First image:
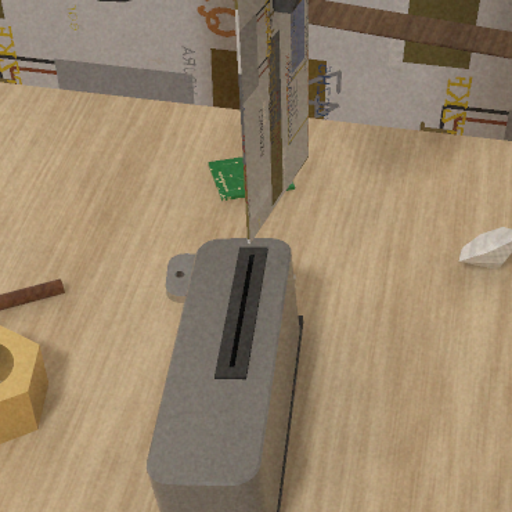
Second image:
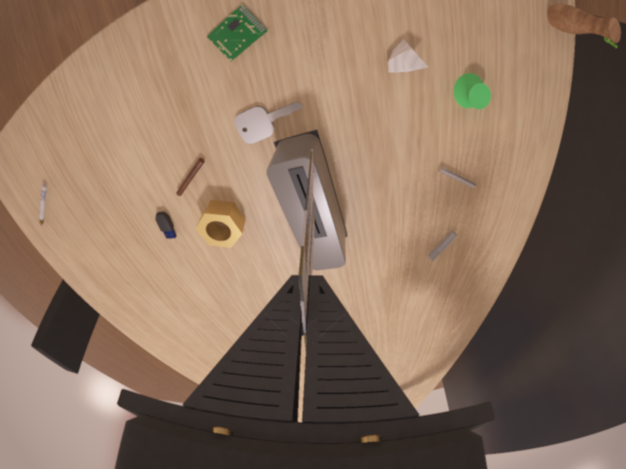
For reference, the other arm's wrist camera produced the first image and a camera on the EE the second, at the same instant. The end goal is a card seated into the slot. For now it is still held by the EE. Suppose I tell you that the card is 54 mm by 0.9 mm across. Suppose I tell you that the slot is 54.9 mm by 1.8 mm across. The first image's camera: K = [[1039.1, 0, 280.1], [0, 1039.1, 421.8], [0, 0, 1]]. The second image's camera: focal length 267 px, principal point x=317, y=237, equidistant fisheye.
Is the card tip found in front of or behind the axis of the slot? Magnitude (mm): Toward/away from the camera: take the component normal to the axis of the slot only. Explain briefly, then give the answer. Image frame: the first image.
The first image: tip at x=279, y=198, slot at x=242, y=308
The second image: tip at x=312, y=193, slot at x=309, y=206
Let g be the gap along the axis, d the offset away from the first image's camera, and s the offset to the right in the first image
s ≈ 17.1 mm
In the first image it looks 33.6 mm out along the axis: 0.74 g + 0.67 d - 0.02 s = 33.6
In the second image it looks -7.4 mm out along the axis: 0.62 g - 0.65 d - 0.44 s = -7.4
Solving: g = 24.7 mm, d = 23.4 mm
Answer: Behind, 23.4 mm
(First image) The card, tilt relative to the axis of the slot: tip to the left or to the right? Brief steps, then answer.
Tip at x=279, y=198
50 mm back along its center line: x=275, y=53
If it were straight, that would be at x=263, y=59
The difference has a component of 12.8 px to the right
At about 3.39 px/mm, that's 12.8 / 3.39 = 3.8 mm
Its rear end leans asin(3.8 / 50) = 4° that way, so its tip points to the left
Answer: Left
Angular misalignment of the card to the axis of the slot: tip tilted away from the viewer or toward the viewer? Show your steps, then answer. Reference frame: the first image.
If it were straight, the card would be seen about 54° from end-on
It's seen about 57° from end-on
Its rear end leans 57 - 54 = 3° away from the viewer, so its tip points toward the viewer
Answer: Toward
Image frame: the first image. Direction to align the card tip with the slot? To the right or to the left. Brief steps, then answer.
Tip at x=279, y=198, slot at x=242, y=308
Gap along the axis ≈ 24.7 mm
Pushed straight in, it lands at x=286, y=256
Its miss has a component of 50.3 px to the right
Scale that way ≈ 2.94 px/mm
Offset = 50.3 / 2.94 = 17.1 mm
Answer: Left
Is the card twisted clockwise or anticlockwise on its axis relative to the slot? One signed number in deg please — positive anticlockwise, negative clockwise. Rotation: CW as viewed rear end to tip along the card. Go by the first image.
-15
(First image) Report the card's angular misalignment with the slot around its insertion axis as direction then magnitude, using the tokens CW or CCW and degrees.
CW 15
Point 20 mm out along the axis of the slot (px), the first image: x=235, y=261
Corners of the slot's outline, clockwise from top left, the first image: x=249, y=255, x=254, y=255, x=234, y=366, x=229, y=366
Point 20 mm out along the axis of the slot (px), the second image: x=306, y=225
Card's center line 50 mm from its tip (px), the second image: x=308, y=254
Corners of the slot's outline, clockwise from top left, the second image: x=296, y=175, x=298, y=174, x=320, y=233, x=318, y=233
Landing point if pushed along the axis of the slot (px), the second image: x=315, y=171
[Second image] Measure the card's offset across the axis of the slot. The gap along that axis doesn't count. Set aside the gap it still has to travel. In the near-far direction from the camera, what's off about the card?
It's too near the camera.
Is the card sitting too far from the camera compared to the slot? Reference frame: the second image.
No
